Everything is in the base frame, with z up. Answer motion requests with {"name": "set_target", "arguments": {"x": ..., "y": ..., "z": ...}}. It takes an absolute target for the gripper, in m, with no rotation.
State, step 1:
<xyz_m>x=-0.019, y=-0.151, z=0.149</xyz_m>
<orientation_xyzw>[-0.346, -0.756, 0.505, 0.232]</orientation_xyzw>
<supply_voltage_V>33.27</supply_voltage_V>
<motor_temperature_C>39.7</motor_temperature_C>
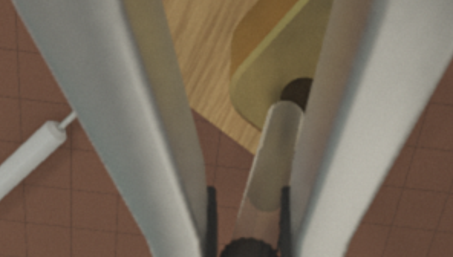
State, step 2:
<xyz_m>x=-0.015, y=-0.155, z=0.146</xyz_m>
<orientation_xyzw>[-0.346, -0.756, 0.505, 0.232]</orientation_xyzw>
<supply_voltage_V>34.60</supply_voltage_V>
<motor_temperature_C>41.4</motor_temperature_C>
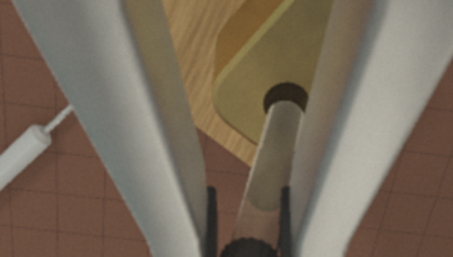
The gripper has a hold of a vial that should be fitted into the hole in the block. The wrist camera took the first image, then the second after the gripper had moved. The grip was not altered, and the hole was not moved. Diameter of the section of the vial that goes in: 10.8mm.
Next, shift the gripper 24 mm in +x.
{"name": "set_target", "arguments": {"x": 0.009, "y": -0.155, "z": 0.146}}
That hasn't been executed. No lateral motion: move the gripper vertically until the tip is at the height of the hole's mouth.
{"name": "set_target", "arguments": {"x": -0.015, "y": -0.155, "z": 0.142}}
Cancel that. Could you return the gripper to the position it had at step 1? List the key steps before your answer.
Now at x=-0.015, y=-0.155, z=0.146
Move by x=-0.004, y=0.004, z=0.003
x: -0.015 - 0.004 = -0.019
y: -0.155 + 0.004 = -0.151
z: 0.146 + 0.003 = 0.149
Answer: {"name": "set_target", "arguments": {"x": -0.019, "y": -0.151, "z": 0.149}}
